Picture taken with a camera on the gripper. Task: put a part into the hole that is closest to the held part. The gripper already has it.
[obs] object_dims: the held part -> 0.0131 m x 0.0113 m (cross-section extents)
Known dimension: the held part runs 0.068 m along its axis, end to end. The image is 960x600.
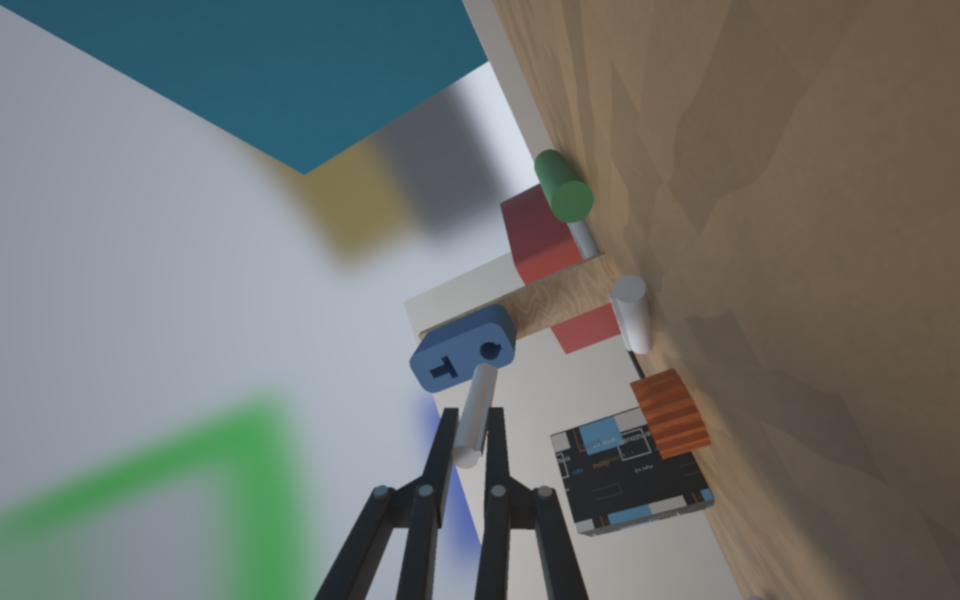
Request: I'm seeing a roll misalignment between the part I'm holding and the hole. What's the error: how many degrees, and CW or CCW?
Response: 6° CW

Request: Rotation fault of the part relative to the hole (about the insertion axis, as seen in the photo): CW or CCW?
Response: CW
